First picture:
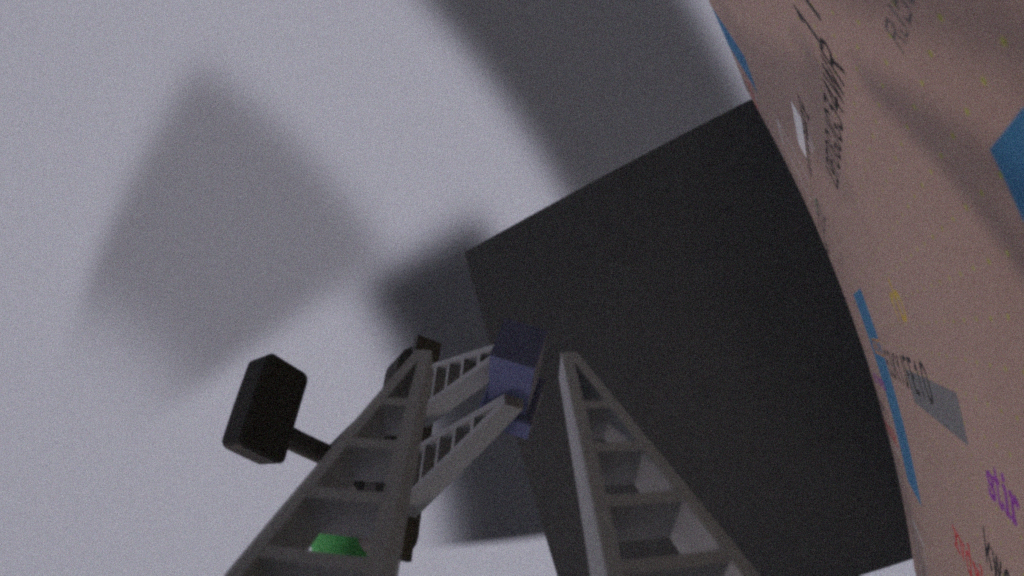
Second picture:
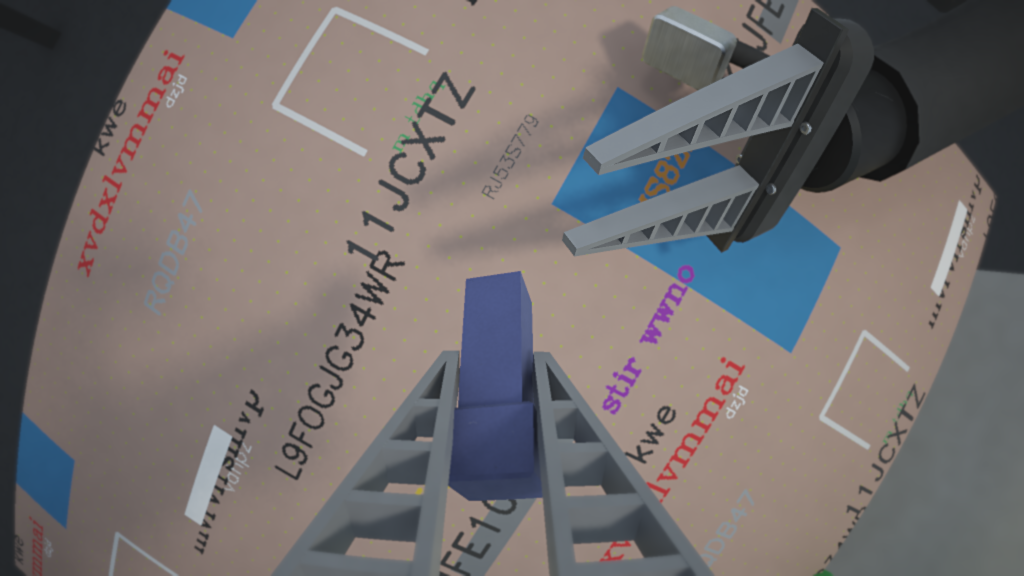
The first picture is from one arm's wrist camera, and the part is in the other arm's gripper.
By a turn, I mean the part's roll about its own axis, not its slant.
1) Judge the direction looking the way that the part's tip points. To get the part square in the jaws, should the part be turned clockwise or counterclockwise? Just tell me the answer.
Clockwise
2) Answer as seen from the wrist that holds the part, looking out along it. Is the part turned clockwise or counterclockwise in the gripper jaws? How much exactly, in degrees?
Counterclockwise, 15°
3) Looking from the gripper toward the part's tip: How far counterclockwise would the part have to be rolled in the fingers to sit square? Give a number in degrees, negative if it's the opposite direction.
-15
